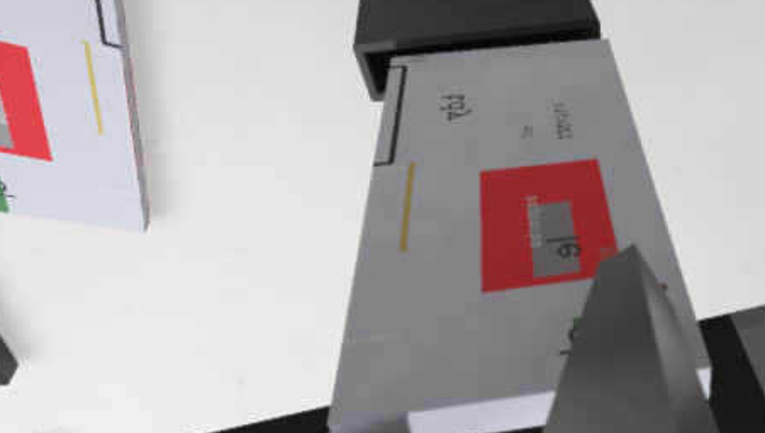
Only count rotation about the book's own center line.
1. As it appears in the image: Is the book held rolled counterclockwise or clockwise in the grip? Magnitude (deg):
27° clockwise
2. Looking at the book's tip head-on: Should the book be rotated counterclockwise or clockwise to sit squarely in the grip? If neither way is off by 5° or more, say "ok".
Clockwise
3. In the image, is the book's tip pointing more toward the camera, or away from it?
Away
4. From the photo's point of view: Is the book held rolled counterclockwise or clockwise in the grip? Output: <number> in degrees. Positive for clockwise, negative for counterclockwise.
27
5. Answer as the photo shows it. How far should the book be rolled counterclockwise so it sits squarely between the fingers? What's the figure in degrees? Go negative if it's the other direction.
27
